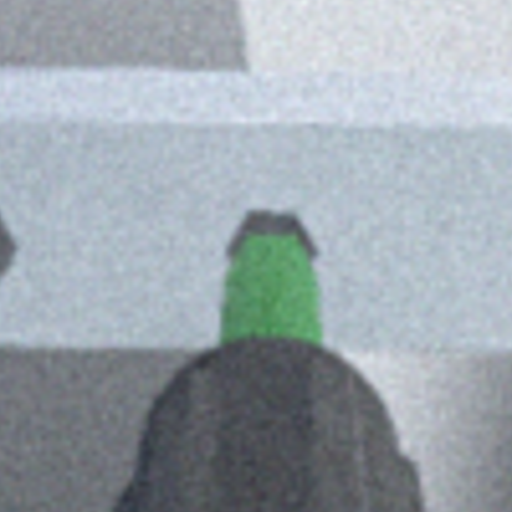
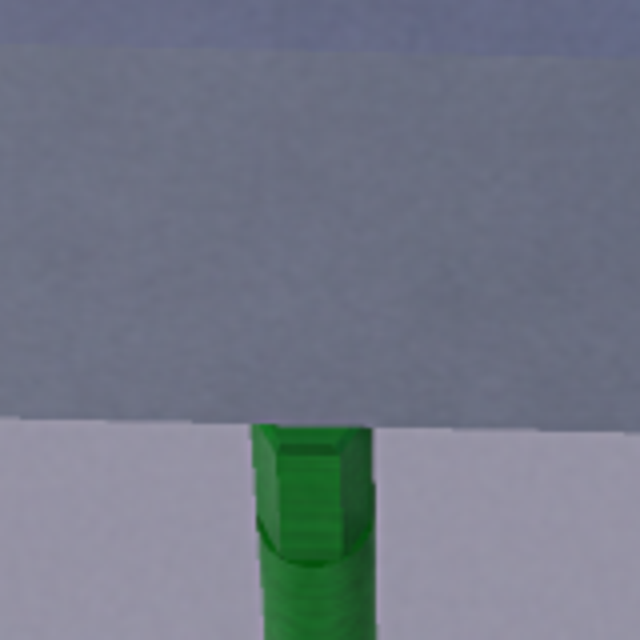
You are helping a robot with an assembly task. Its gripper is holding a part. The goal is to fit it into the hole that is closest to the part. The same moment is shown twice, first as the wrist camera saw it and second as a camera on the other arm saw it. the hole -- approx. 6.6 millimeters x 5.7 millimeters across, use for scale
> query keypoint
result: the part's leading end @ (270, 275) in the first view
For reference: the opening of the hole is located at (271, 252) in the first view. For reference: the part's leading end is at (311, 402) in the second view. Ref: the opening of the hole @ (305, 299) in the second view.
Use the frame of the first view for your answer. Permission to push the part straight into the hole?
Yes. It's lined up and straight, so guide it straight in.
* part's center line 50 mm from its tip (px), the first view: (269, 461)
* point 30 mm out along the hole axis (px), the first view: (270, 344)
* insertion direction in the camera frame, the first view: [0.01, -0.25, 0.97]
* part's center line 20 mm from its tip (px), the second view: (320, 612)
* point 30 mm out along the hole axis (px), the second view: (320, 628)
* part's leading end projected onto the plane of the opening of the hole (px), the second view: (306, 299)
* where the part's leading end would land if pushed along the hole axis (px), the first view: (271, 252)

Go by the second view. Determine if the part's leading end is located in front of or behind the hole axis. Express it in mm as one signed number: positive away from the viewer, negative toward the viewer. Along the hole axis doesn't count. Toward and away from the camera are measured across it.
0.0

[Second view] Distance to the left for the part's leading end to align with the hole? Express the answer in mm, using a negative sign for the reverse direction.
0.0
